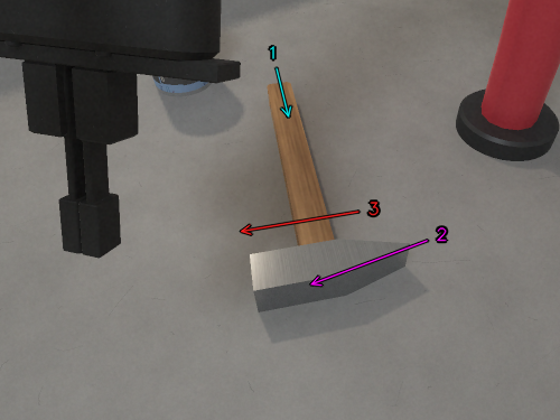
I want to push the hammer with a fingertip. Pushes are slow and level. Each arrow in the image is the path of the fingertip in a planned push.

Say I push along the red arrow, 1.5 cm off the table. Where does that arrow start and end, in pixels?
From [358, 211] to [241, 231]

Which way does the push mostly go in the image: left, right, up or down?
left

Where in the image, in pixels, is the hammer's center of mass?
[314, 255]

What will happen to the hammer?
It slides, and turns counterclockwise by about 60° (seen from above).
